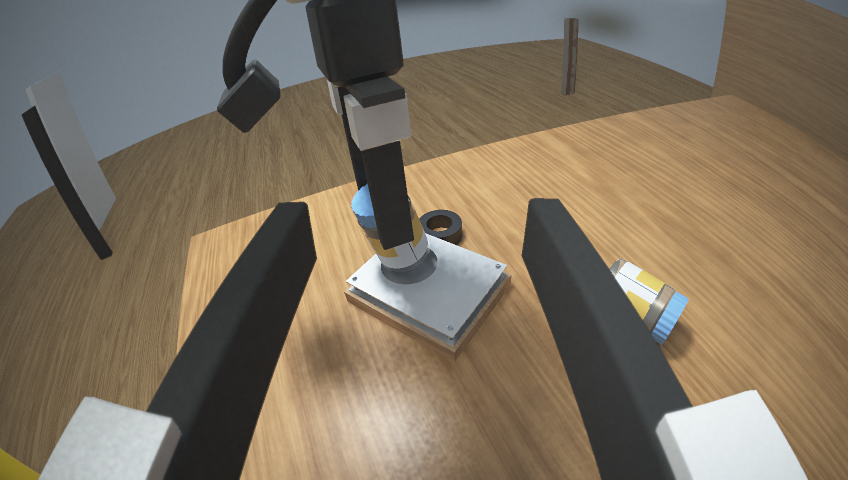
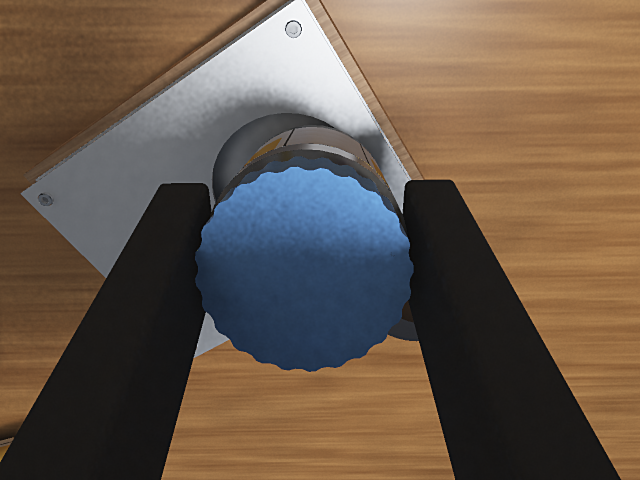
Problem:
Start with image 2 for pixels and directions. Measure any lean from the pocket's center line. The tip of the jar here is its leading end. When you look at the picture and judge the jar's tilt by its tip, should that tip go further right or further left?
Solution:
The tip should go further left.
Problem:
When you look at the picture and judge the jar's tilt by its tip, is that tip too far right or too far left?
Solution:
The tip is too far right.
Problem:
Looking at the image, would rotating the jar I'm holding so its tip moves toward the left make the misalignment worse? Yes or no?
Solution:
No
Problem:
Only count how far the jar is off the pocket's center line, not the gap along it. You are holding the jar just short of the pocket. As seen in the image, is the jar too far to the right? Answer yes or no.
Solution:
Yes
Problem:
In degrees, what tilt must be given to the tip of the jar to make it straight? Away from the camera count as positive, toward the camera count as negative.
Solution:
-13°
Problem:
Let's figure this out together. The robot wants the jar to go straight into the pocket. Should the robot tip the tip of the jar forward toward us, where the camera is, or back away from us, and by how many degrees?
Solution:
Forward toward us, 13 degrees.
